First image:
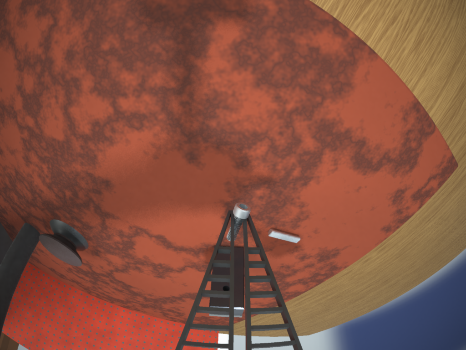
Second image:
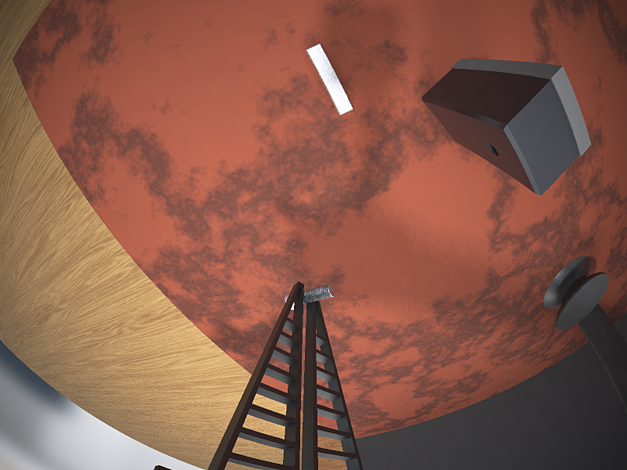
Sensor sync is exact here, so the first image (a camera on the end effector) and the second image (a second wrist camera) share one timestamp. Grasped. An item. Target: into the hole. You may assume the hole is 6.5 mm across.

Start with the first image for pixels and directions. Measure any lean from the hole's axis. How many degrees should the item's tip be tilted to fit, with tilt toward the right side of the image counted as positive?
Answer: 13°
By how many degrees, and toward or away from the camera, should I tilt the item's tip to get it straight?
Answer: 17 degrees, away from the camera.
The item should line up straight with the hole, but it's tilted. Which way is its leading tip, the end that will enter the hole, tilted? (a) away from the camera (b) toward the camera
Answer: b
